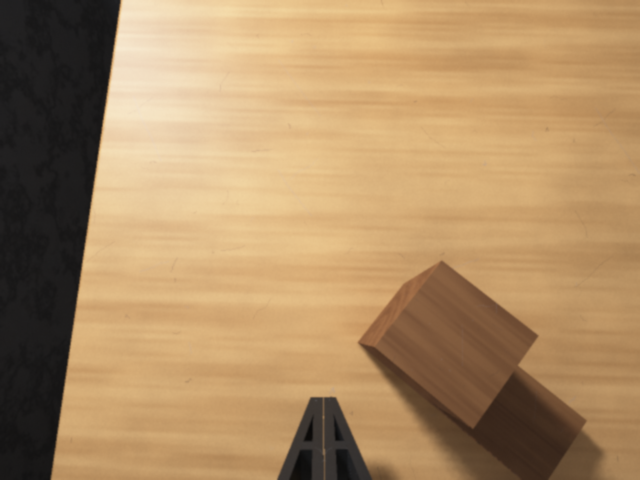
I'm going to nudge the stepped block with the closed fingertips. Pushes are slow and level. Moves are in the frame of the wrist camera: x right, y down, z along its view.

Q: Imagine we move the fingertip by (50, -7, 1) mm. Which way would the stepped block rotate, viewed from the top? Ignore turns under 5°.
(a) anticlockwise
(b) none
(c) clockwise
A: a

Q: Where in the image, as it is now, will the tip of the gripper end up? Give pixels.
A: (459, 388)

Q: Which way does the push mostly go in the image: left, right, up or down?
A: right

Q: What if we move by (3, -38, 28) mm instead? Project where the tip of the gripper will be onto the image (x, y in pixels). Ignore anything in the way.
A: (328, 295)
